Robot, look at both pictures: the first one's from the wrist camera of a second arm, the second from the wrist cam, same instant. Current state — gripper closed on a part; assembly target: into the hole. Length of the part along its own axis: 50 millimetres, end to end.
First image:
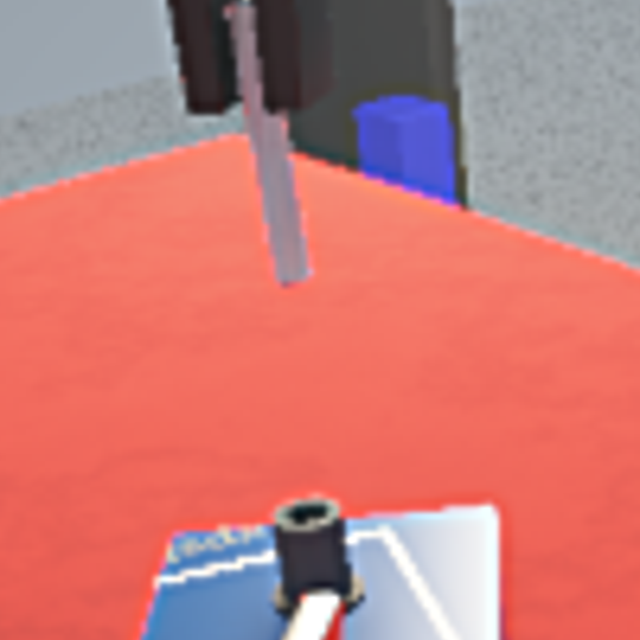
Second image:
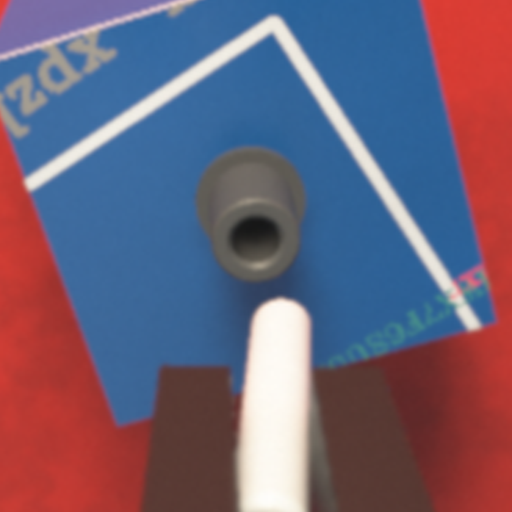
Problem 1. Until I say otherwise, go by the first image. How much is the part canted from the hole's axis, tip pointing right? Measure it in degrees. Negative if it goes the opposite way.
3

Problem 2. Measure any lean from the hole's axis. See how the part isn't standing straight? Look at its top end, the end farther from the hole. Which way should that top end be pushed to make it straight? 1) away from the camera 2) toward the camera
2

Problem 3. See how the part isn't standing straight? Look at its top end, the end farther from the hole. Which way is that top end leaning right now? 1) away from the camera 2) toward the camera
1

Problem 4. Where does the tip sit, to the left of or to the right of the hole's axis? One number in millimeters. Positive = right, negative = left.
3.3

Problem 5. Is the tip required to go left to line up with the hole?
Yes

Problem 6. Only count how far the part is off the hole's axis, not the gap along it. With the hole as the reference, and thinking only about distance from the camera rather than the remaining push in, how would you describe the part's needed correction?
Closer to the camera

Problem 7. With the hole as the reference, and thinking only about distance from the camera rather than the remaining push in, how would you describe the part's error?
Further from the camera than the target
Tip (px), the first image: (294, 282)
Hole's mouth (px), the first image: (306, 512)
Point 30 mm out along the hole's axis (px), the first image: (284, 357)
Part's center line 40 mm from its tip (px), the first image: (255, 55)
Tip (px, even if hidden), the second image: (281, 325)
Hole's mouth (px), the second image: (256, 241)
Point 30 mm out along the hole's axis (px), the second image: (268, 331)
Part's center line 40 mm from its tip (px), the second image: (271, 480)
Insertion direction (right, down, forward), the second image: [0.00, -0.43, 0.90]
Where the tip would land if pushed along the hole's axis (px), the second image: (262, 201)
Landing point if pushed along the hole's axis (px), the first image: (322, 497)

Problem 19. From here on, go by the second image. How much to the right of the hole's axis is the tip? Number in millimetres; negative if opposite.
1.7

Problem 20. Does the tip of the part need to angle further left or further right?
Further left

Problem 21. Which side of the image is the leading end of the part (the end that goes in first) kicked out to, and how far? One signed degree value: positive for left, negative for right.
-5°

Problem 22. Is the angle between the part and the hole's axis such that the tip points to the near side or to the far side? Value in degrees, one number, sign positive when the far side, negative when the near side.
5

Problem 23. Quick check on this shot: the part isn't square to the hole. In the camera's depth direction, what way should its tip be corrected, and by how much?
Toward the camera, 5°
